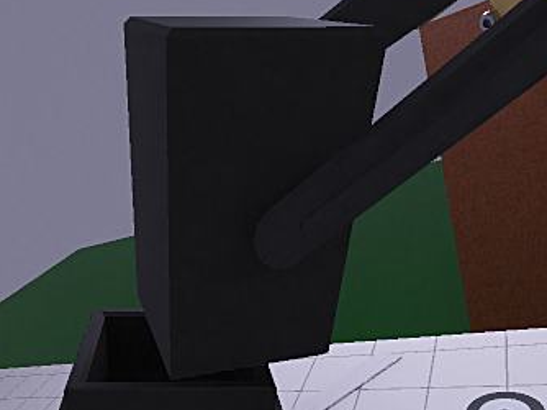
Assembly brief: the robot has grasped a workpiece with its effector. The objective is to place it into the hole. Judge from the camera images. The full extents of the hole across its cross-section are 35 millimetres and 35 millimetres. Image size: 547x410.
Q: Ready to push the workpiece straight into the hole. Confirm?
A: No. Swing the workpiece's rear end 8.8 deg away from the camera, pivoting on its leading end. Turn it 13.8 deg clockwise, as seen from its rear end. Shift the workpiece 12 mm left. Then guide it straight in.

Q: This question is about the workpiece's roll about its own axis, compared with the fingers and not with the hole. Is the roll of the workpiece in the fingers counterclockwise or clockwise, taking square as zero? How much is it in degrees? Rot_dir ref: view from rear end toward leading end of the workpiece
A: Clockwise, 14.8 deg

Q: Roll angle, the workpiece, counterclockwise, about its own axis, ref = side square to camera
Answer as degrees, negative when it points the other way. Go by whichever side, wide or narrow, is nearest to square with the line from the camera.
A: +20.5
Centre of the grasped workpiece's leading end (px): [224, 326]
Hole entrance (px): [171, 341]
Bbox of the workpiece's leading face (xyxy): [143, 285, 320, 379]
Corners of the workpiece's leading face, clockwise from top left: [143, 301], [262, 285], [320, 355], [174, 379]
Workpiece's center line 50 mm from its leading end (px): [237, 91]
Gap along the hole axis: 4 mm
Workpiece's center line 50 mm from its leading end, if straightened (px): [235, 88]
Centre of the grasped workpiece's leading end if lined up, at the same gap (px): [171, 325]
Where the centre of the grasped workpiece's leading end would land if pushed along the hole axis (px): [224, 342]
